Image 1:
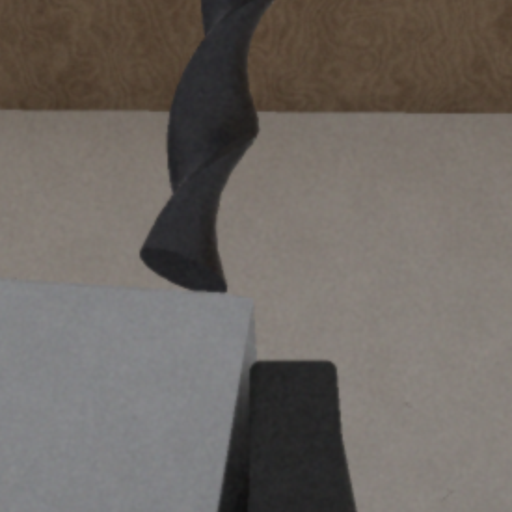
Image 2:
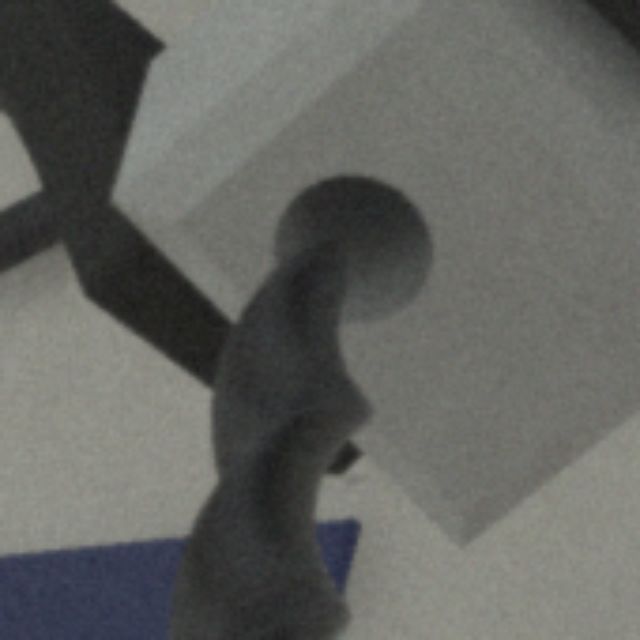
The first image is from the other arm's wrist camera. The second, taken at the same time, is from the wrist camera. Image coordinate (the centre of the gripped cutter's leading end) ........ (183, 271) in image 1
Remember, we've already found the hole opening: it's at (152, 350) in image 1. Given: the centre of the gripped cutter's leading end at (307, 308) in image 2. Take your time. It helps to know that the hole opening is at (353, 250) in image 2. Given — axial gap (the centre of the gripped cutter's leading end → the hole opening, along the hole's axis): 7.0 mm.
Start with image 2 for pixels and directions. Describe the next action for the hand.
Shift the gripped cutter 1.9 mm right. Then push it straight in.
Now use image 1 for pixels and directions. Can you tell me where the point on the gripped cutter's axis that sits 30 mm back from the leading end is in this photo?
(235, 20)
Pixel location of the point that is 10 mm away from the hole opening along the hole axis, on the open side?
(173, 253)
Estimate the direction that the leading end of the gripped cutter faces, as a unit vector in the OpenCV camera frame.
[-0.13, 0.82, -0.56]
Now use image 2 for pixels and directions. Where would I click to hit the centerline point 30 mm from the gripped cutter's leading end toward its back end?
(262, 609)
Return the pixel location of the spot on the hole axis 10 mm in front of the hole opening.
(342, 334)
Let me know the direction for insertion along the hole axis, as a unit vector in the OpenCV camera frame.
[0.01, -0.60, 0.80]
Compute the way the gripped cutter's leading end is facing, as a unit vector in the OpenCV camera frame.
[0.01, -0.60, 0.80]
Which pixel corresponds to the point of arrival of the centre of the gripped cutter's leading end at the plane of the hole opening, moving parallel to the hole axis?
(316, 250)
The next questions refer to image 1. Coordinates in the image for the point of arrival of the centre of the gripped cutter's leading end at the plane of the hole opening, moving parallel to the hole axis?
(169, 341)
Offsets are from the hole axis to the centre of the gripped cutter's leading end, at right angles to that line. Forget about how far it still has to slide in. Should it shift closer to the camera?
No
